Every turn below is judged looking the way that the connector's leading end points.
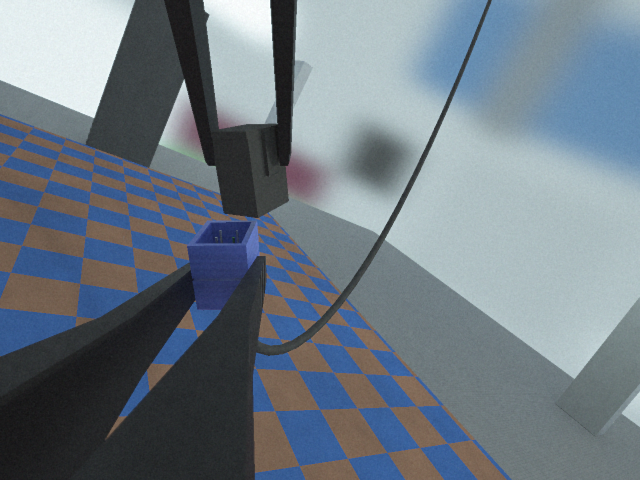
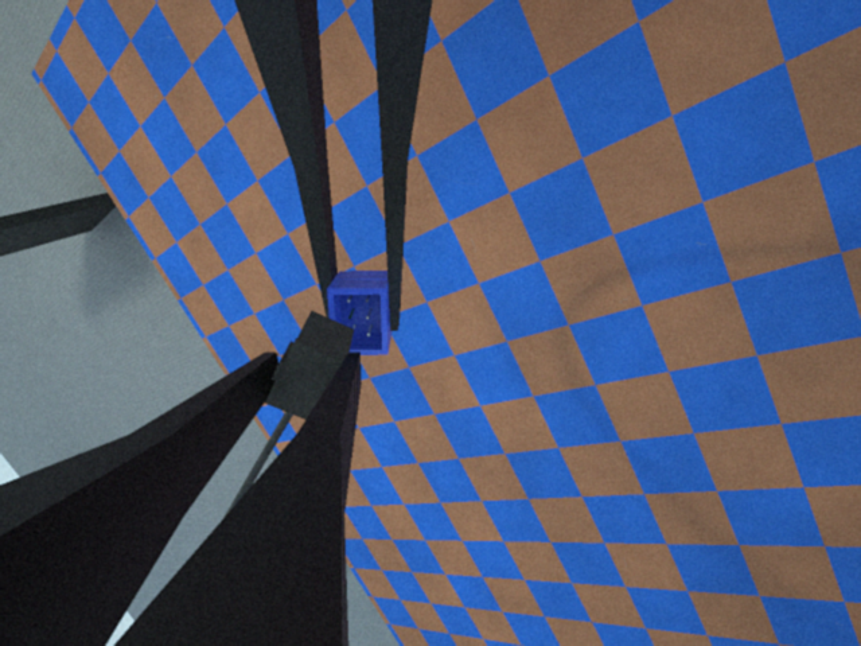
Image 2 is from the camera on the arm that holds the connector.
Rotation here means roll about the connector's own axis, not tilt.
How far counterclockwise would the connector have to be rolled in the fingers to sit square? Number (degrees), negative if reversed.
28
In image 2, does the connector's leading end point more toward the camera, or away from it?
Away
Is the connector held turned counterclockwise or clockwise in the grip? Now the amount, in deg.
Clockwise, 28°
